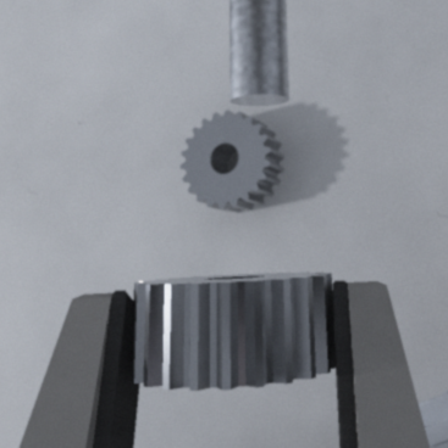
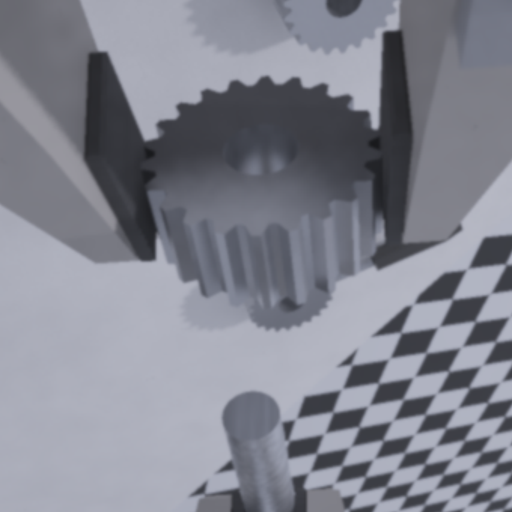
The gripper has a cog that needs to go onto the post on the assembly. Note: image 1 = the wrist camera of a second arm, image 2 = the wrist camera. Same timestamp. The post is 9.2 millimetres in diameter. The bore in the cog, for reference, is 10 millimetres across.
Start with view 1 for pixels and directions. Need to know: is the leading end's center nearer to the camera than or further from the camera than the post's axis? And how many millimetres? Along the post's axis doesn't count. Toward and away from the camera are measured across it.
further, 16 mm

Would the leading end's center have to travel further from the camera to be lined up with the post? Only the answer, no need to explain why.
no

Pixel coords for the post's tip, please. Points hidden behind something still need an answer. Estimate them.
(259, 100)

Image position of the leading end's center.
(234, 277)

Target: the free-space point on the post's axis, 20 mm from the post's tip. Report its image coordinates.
(262, 236)

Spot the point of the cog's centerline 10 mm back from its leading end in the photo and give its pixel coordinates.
(235, 345)

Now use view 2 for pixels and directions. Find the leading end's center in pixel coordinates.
(271, 223)

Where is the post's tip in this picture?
(250, 415)

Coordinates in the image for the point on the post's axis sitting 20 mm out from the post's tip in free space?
(233, 336)

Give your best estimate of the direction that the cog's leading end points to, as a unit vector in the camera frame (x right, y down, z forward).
[0.06, 0.62, 0.78]

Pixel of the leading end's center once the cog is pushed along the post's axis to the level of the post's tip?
(286, 335)

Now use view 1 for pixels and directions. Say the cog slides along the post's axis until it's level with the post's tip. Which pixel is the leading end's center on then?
(233, 118)
